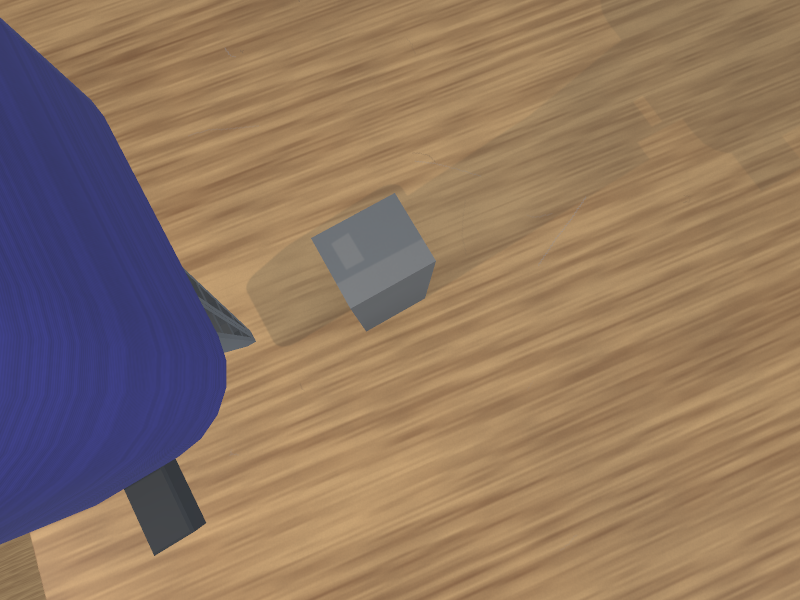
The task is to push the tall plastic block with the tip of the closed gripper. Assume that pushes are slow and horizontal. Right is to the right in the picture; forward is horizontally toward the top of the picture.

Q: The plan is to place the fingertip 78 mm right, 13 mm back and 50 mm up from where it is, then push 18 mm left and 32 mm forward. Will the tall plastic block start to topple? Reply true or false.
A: true
